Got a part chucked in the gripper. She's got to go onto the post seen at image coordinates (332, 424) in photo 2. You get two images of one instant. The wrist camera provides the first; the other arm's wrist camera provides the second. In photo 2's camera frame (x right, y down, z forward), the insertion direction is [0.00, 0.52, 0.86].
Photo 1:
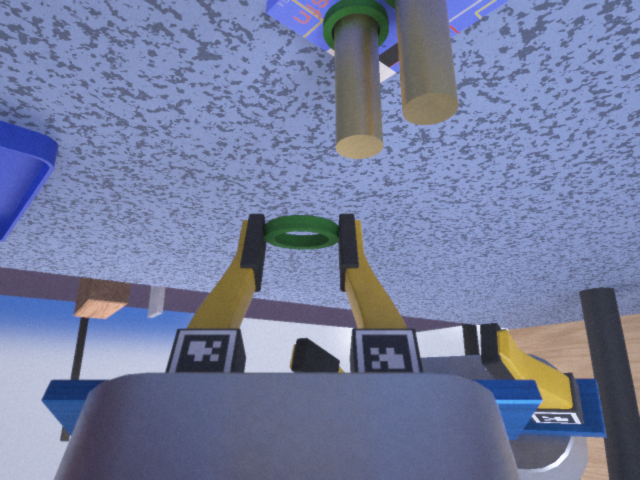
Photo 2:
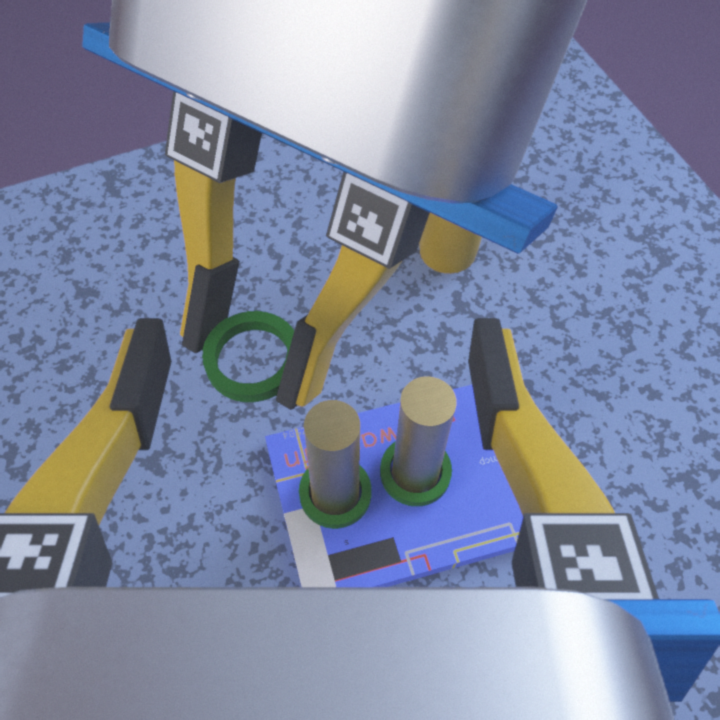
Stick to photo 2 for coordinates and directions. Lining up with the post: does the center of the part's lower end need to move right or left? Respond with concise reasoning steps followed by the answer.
Leading end at (253, 360), post at (332, 424)
Gap along the axis ≈ 28.0 mm
Pushed straight on, it lands at (263, 408)
Its miss has a component of 65.8 px left
Scale that way ≈ 3.33 px/mm
Offset = 65.8 / 3.33 = 19.8 mm
So: right
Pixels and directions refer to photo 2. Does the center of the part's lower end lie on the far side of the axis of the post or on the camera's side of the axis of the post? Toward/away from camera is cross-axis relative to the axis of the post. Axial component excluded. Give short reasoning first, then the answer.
Photo 2: leading end at (253, 360), post at (332, 424)
Photo 1: leading end at (302, 227), post at (359, 147)
Let g be the gap along the axis, d the offset away from photo 2's camera, and s the offset to the right in photo 2
s ≈ -19.8 mm
In photo 2 it looks 18.5 mm out along the axis: 0.45 g + 0.89 d + 0.09 s = 18.5
In photo 1 it looks 26.6 mm out along the axis: 0.87 g - 0.4 d - 0.29 s = 26.6
Solving: g = 28.0 mm, d = 8.7 mm
So: far side
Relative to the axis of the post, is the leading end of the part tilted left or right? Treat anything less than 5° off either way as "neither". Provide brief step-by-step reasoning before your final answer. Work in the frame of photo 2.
Leading end at (253, 360)
10 mm back along its center line: (248, 341)
If it were straight, that would be at (249, 340)
The difference has a component of 1.1 px left
At about 3.86 px/mm, that's 1.1 / 3.86 = 0.3 mm
Its back end leans asin(0.3 / 10) = 2° that way, so its leading end points right
So: neither
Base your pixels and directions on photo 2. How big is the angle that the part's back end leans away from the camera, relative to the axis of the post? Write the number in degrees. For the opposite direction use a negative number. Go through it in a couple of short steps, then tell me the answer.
Leading end at (253, 360)
10 mm back along its center line: (248, 341)
If it were straight, that would be at (249, 340)
The difference has a component of 0.6 px towards the camera
At about 3.21 px/mm, that's 0.6 / 3.21 = 0.2 mm
Its back end leans asin(0.2 / 10) = 1° that way, so its leading end points away from the camera
So: -1
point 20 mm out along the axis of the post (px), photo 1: (361, 198)
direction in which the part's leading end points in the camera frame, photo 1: [0.01, -0.96, 0.29]
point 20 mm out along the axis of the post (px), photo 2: (330, 392)
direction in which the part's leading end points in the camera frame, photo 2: [0.03, 0.50, 0.87]
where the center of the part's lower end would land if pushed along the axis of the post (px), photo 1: (302, 156)
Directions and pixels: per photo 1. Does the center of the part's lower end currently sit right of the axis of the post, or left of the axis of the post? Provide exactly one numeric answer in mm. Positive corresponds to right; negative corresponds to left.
-20.7
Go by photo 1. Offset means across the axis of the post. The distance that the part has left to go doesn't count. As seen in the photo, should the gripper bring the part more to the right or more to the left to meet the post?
It should bring it more to the right.
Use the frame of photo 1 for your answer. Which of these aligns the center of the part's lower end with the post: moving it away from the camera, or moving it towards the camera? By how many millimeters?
6.1 mm towards
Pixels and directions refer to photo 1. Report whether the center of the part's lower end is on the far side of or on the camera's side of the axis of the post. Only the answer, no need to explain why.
far side
